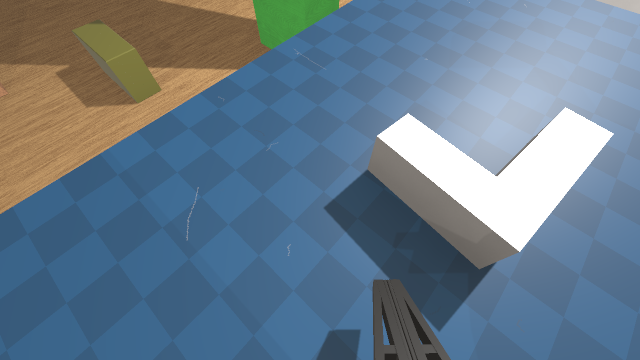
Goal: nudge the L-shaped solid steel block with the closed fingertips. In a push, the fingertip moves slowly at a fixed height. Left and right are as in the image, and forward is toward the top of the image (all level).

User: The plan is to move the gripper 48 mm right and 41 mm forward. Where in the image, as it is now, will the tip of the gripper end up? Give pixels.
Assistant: (472, 193)

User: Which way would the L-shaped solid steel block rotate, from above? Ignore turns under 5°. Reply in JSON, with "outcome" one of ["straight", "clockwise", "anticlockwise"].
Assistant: {"outcome": "straight"}
